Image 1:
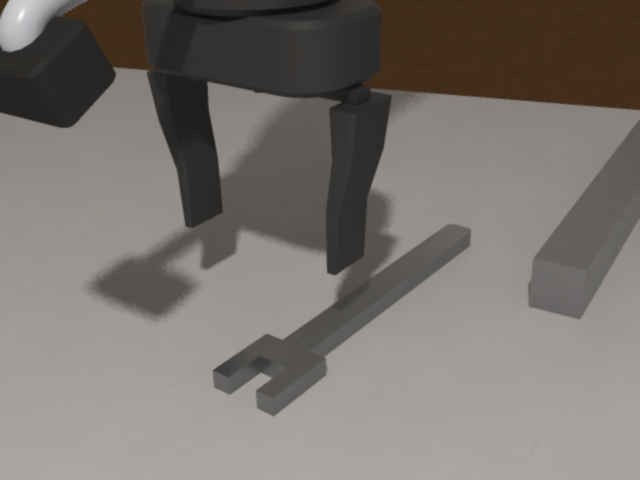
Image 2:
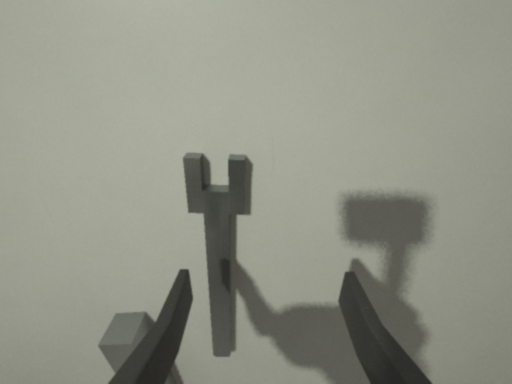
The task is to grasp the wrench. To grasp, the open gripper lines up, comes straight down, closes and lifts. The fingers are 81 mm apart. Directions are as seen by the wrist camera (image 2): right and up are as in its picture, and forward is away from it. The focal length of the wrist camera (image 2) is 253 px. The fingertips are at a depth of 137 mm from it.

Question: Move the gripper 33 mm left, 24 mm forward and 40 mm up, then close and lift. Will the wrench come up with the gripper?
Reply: Yes

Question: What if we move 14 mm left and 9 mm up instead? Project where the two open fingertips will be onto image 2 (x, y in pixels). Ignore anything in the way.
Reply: [165, 268] and [315, 270]

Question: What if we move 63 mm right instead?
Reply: [308, 285] and [458, 287]

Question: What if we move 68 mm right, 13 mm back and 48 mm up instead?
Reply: [323, 196] and [489, 198]

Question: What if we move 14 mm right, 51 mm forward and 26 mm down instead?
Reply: [227, 294] and [336, 296]

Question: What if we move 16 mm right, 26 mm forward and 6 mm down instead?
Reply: [226, 278] and [352, 280]

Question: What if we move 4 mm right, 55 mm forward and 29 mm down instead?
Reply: [215, 296] and [322, 298]
